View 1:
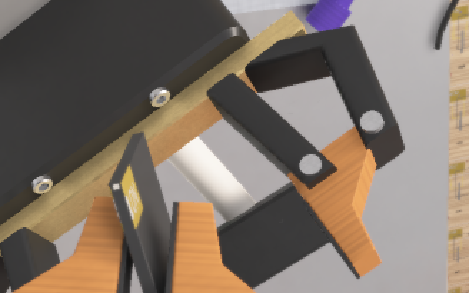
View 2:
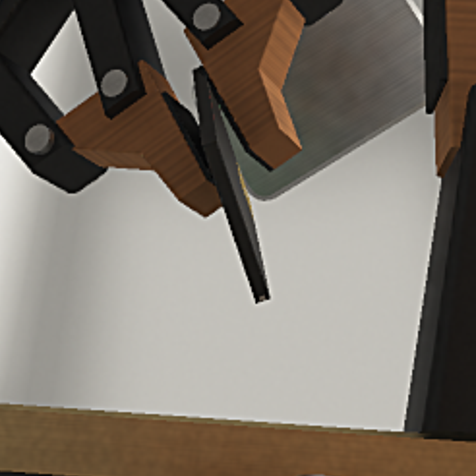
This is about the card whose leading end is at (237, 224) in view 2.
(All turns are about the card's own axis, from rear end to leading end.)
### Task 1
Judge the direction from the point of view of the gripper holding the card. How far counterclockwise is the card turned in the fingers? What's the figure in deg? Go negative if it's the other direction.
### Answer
+18
